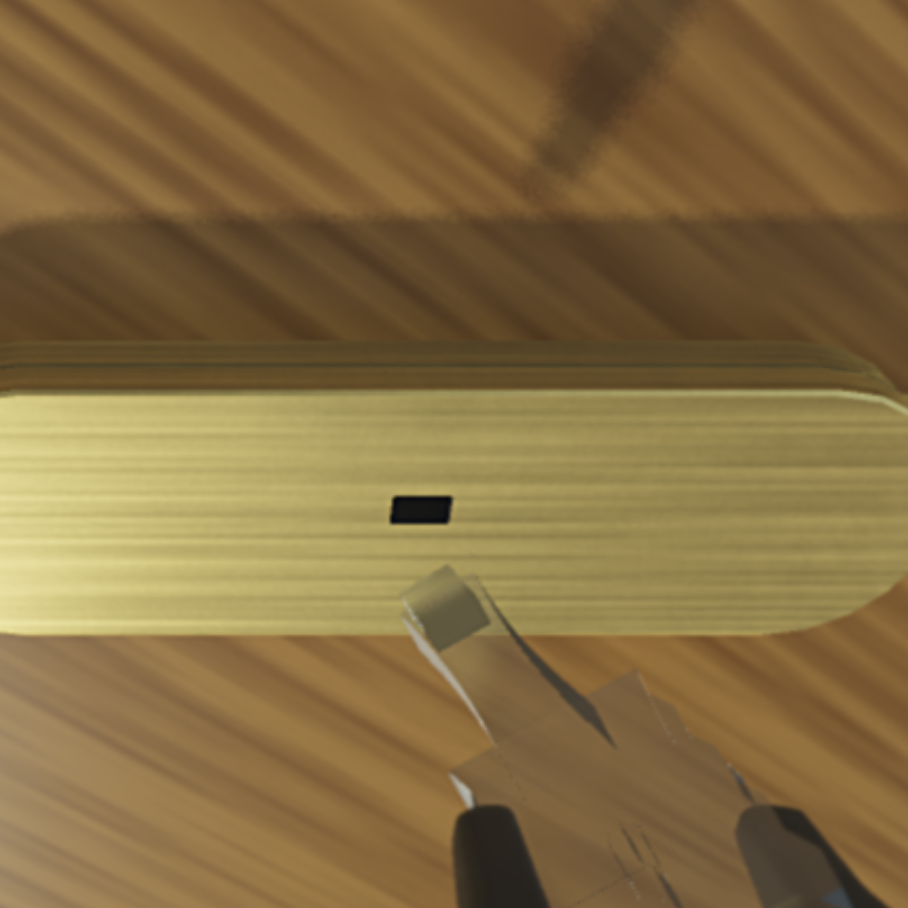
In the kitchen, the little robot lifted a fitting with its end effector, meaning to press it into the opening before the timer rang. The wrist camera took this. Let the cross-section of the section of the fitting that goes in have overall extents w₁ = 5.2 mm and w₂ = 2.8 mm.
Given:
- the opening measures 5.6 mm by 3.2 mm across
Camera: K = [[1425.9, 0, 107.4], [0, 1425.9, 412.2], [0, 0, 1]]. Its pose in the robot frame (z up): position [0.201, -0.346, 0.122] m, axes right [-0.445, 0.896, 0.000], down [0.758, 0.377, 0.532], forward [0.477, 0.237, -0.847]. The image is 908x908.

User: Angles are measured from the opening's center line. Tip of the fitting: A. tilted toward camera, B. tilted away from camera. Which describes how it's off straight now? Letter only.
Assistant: B

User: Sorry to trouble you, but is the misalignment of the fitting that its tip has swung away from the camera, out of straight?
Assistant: Yes

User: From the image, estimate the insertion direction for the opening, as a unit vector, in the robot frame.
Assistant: [0.00, 0.00, -1.00]

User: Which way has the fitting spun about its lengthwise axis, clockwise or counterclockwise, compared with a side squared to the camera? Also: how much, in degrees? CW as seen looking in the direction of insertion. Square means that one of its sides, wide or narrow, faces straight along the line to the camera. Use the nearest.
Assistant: Clockwise, 9°

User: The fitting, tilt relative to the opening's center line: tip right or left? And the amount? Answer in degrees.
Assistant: Left, 10°

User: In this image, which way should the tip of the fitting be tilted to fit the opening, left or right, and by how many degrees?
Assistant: Right, 10 degrees

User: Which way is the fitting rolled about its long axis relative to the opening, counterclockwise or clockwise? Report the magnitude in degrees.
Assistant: Counterclockwise, 29°

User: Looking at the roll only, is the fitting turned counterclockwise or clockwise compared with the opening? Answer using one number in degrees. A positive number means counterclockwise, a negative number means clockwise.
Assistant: 29

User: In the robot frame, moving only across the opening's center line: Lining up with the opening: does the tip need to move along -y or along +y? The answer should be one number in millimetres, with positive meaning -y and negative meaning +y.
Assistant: -1.3

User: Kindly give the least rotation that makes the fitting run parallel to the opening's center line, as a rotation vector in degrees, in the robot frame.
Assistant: [-3, 18, 0]
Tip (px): (429, 589)
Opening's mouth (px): (421, 510)
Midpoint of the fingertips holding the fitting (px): (624, 823)
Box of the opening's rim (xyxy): [390, 497, 451, 523]
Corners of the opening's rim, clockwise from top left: (394, 497), (451, 497), (447, 523), (390, 523)
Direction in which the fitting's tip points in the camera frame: [-0.08, -0.26, 0.96]
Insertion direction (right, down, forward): [0.00, -0.53, 0.85]
